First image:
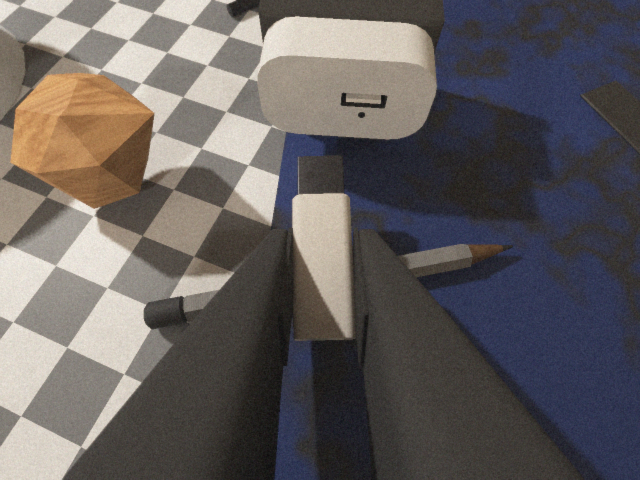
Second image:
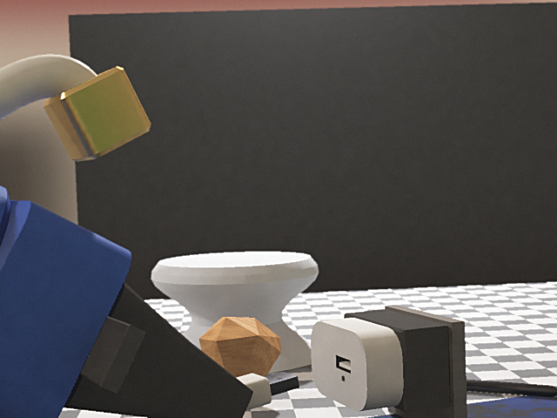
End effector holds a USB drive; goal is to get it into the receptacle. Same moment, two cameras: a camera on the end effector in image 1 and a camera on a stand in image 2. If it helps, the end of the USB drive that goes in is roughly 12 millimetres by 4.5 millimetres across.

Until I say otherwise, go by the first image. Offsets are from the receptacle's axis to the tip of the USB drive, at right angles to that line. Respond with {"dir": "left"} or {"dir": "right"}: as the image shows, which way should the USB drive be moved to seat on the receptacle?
{"dir": "right"}
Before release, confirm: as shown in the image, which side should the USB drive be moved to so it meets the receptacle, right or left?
Right
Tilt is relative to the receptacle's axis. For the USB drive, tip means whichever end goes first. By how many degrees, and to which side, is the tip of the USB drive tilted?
5° to the left
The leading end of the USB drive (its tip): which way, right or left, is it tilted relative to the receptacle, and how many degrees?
Left, 5°
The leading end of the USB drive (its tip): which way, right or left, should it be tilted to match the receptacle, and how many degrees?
Right, 5°
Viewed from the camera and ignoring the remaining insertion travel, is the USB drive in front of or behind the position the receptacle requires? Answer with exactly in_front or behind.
behind
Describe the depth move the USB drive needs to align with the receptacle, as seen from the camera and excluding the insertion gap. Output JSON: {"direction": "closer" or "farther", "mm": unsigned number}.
{"direction": "closer", "mm": 5.5}
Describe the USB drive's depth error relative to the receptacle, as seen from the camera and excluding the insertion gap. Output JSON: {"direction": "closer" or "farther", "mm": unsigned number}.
{"direction": "farther", "mm": 5.5}
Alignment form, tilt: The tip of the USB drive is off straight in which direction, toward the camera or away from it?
The tip is off straight by 7° toward the camera.
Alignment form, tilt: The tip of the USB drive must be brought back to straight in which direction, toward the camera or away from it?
The tip must be brought back 7° away from the camera.
